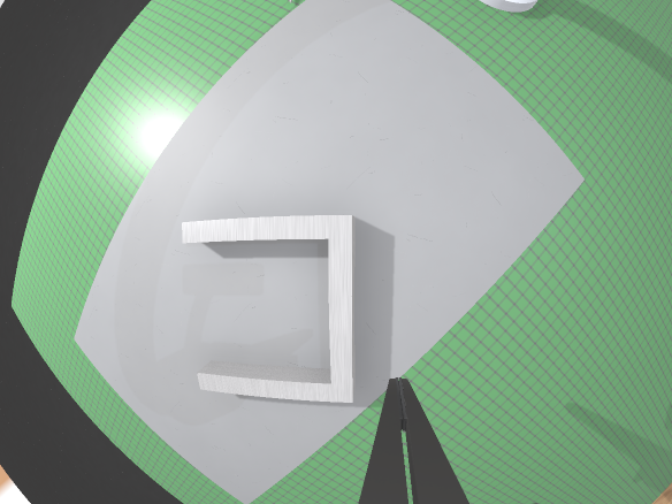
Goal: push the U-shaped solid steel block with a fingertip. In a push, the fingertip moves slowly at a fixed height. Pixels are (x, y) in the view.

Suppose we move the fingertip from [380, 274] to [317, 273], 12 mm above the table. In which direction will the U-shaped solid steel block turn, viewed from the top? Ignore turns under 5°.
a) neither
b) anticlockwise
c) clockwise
b
